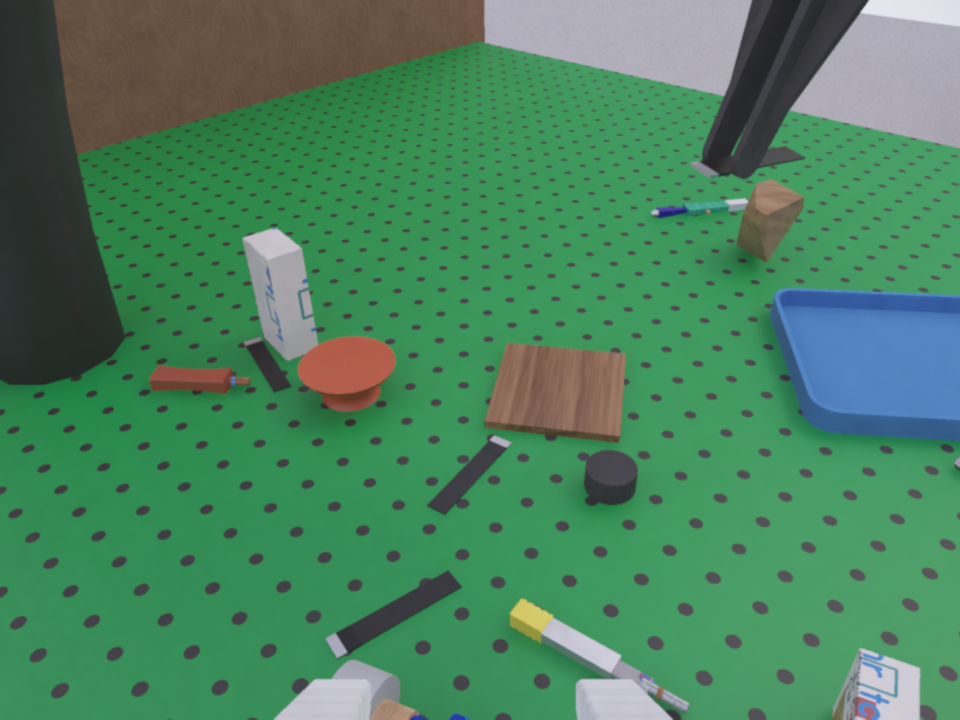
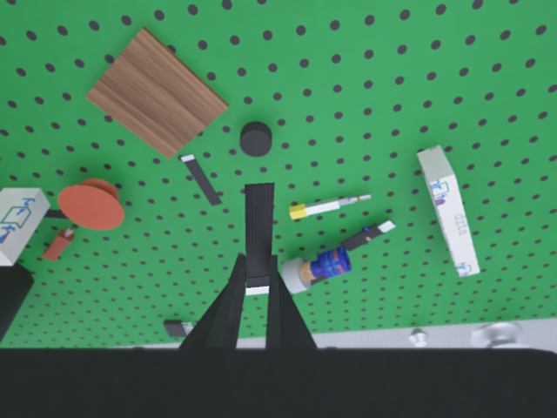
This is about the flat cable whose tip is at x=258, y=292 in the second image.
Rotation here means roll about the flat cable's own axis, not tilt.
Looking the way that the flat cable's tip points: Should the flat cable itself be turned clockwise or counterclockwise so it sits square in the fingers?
clockwise
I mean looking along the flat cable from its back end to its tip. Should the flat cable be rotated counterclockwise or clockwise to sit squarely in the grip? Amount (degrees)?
9° clockwise
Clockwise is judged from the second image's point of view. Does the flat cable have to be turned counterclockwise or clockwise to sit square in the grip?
clockwise
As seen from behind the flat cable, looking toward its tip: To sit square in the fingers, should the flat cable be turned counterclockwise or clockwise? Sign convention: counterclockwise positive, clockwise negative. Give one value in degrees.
-9
